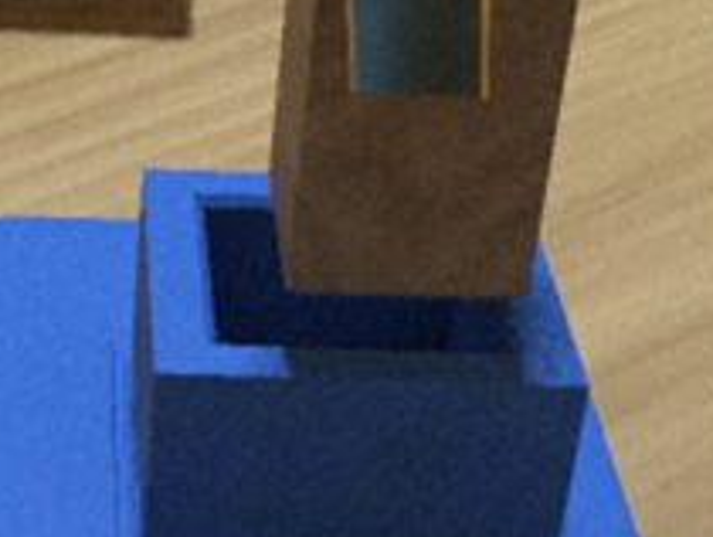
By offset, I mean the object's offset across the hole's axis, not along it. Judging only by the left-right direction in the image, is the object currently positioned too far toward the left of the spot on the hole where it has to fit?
No
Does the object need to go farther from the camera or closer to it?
Farther from the camera, by 1.9 mm.
